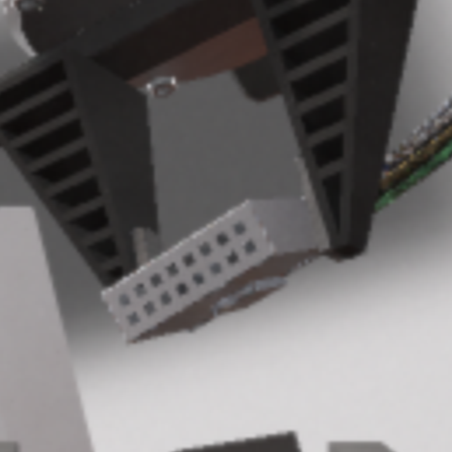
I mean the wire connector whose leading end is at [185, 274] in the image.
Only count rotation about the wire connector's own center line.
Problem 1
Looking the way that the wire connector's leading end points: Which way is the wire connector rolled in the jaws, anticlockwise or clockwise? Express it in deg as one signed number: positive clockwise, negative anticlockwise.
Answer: 9

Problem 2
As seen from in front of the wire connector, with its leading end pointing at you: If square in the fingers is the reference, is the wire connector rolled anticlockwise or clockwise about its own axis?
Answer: Anticlockwise

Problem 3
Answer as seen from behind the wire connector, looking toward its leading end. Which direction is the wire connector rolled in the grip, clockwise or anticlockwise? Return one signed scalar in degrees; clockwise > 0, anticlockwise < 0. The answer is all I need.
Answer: 9

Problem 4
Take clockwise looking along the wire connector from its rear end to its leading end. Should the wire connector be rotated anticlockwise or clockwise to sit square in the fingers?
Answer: Anticlockwise
